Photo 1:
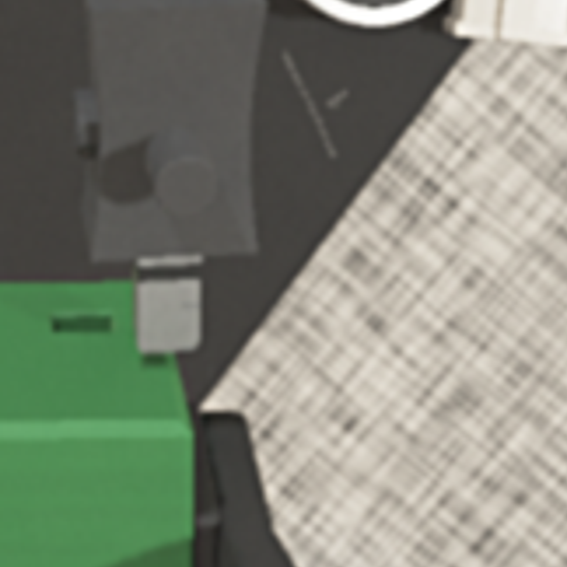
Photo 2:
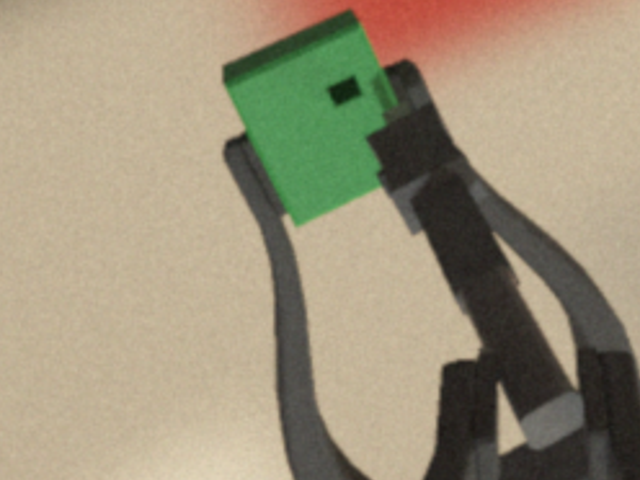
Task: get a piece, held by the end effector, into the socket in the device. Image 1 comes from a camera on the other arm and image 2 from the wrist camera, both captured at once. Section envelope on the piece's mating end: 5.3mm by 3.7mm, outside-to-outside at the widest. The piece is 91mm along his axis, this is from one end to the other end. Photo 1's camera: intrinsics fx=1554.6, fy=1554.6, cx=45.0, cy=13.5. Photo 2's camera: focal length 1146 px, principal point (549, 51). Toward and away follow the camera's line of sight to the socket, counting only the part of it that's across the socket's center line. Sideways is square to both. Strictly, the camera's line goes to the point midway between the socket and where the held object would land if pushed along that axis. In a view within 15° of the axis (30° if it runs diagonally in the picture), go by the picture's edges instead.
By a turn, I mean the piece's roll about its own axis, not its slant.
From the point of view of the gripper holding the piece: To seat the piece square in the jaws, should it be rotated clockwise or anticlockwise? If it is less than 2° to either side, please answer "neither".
clockwise
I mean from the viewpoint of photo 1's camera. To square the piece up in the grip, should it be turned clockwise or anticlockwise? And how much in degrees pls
20° clockwise
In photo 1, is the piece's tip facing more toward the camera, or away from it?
away
